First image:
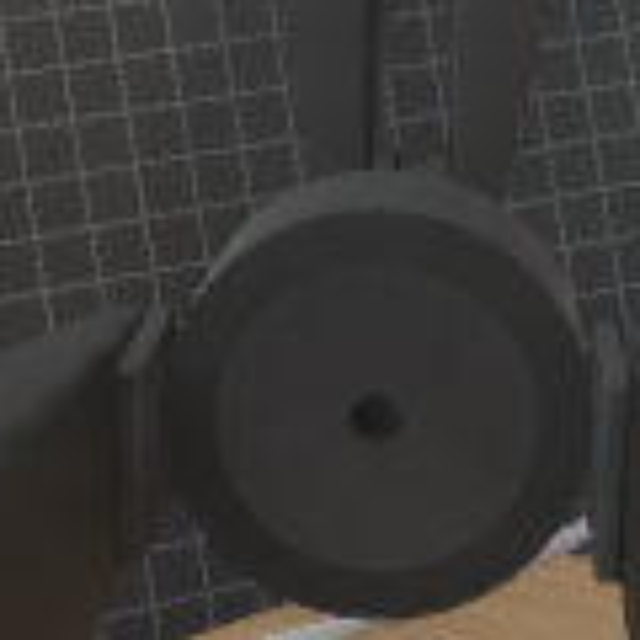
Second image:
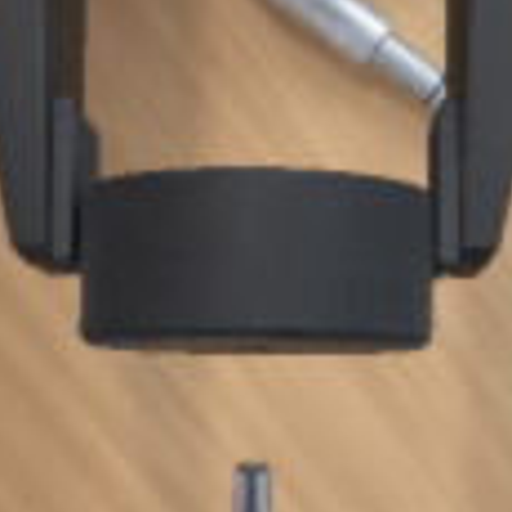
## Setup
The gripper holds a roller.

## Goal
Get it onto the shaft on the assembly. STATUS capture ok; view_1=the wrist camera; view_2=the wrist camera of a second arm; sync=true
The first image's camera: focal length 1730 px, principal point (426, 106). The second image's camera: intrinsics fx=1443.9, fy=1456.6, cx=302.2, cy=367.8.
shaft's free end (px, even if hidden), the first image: (396, 330)
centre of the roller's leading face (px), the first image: (386, 359)
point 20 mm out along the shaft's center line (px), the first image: (379, 357)
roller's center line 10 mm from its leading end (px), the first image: (380, 397)
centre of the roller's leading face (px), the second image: (256, 347)
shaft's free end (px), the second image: (253, 462)
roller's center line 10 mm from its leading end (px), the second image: (257, 249)
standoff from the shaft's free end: 11.7 mm
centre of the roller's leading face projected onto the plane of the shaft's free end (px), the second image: (253, 459)
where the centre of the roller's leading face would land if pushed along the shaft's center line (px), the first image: (396, 343)
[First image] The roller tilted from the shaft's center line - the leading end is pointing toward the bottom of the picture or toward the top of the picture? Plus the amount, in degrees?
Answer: 11.3 degrees up
